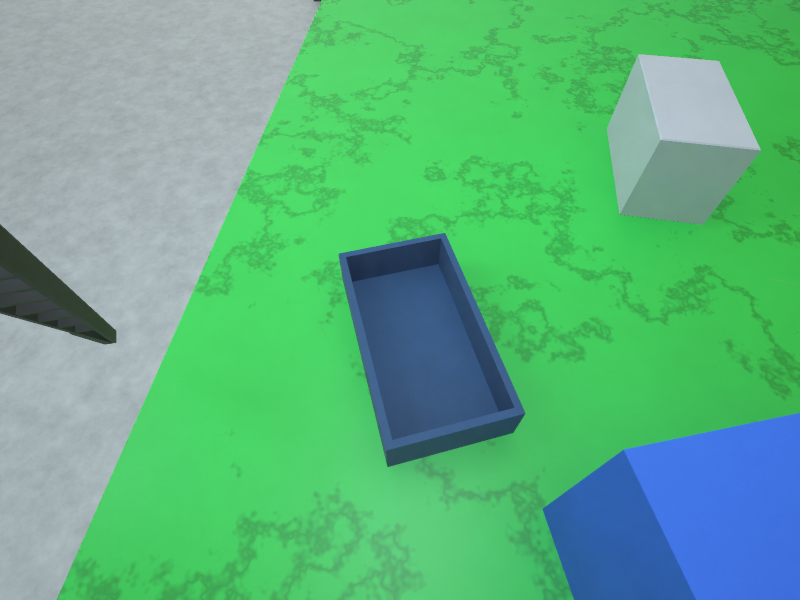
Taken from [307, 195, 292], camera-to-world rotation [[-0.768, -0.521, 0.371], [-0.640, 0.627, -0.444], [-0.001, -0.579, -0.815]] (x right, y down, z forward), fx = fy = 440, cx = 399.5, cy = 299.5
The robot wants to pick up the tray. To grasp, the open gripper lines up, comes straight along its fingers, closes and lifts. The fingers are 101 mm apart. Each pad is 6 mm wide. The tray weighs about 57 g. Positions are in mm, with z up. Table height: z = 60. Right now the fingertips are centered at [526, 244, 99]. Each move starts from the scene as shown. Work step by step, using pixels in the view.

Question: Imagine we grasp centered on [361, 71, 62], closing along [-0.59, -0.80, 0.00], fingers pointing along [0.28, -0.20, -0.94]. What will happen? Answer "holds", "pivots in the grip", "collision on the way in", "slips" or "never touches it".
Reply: Open fingertips: [381, 363] and [542, 328]
Their height above the table: 2 mm
Way in: a finger hits the tray at [372, 364].
Answer: collision on the way in

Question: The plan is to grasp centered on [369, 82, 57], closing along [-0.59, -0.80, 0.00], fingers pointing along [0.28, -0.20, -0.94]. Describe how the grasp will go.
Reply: Open fingertips: [359, 372] and [520, 337]
Their height above the table: -3 mm
Way in: a finger hits the table at [356, 378].
Answer: A finger hits the table on the way in.

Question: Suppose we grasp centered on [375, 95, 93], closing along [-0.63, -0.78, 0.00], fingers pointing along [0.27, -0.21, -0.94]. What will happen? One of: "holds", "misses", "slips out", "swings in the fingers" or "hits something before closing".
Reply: Open fingertips: [326, 348] and [513, 315]
Their height above the table: 33 mm
Way in: clear.
Between the pads: nothing. They close 4 mm short of it.
Answer: misses
